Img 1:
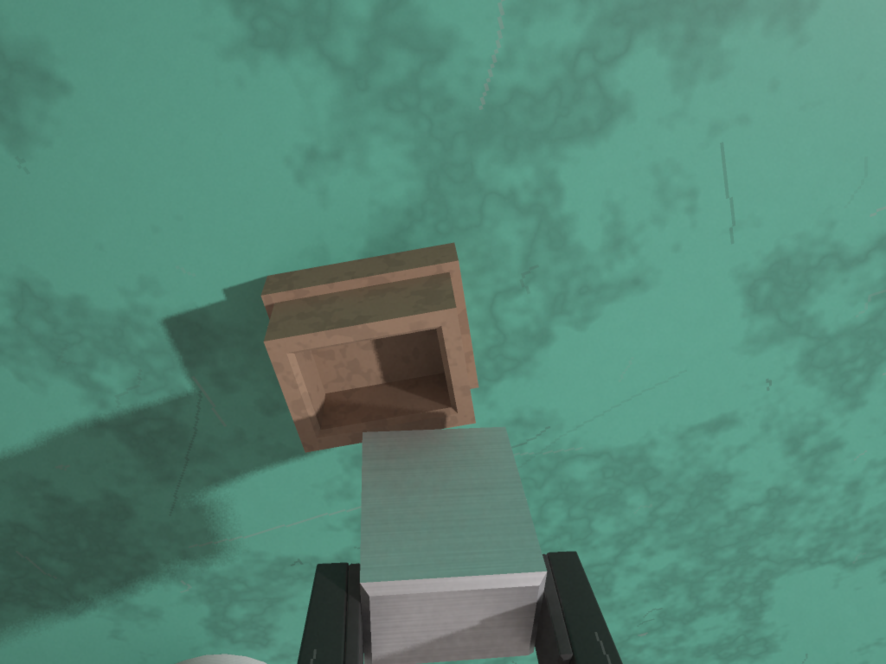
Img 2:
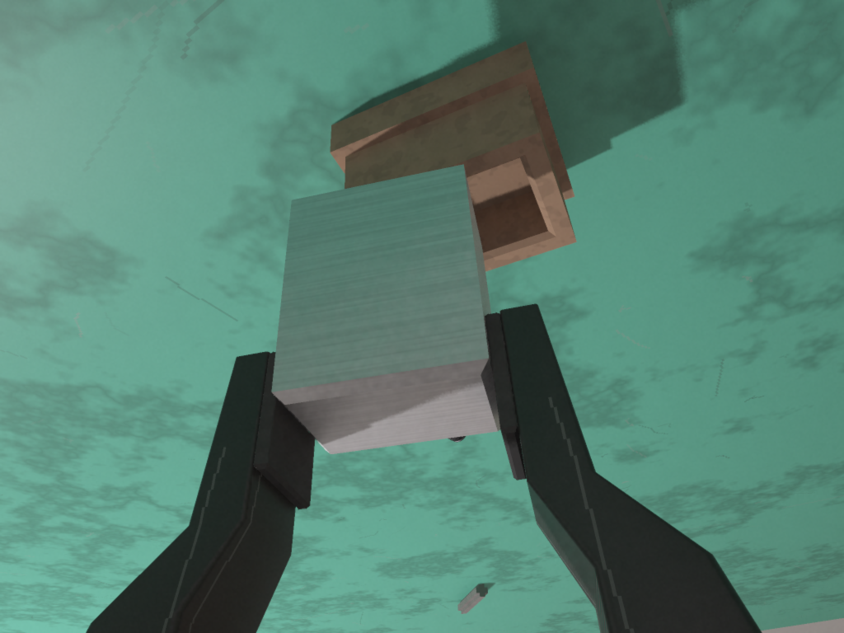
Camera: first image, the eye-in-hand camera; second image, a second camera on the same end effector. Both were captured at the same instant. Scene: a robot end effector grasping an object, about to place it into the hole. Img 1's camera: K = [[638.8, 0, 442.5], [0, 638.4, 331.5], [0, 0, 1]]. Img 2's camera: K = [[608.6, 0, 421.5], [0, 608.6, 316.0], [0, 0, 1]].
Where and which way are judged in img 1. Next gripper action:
Swing the object's back end 2.1° away from the viewer, pivoting on its leading end. Roll it 10.9° anticlockwise, as seen from its back end. Shift the object 10 mm to the left and 13 mm toward the viewer. Then slide it straight in.
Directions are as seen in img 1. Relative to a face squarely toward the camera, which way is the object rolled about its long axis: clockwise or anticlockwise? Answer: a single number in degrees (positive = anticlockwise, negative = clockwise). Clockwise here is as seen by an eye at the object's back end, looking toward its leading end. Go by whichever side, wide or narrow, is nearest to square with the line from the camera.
-6.7
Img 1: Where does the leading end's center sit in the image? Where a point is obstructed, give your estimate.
(432, 463)
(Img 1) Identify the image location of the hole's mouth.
(376, 384)
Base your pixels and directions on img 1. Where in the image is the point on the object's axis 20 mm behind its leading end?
(443, 551)
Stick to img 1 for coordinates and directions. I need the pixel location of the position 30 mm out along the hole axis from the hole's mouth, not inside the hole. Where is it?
(374, 513)
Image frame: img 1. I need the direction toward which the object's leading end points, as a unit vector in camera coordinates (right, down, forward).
[-0.10, -0.50, 0.86]
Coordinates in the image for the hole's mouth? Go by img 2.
(465, 225)
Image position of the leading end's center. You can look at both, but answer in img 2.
(392, 219)
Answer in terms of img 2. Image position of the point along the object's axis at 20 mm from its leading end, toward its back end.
(395, 328)
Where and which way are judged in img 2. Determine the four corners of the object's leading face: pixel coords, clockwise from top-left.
(303, 198), (455, 166), (472, 238), (338, 263)
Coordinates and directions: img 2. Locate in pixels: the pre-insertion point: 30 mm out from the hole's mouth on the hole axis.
(486, 373)
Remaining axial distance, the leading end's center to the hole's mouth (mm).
8 mm
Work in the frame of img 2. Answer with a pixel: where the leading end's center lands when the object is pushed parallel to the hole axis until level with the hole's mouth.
(390, 184)
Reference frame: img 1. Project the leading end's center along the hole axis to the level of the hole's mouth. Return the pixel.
(430, 434)
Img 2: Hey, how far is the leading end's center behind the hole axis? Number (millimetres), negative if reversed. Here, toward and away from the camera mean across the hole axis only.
-11
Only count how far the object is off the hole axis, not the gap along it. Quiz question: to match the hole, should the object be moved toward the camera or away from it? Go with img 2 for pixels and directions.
Away from it
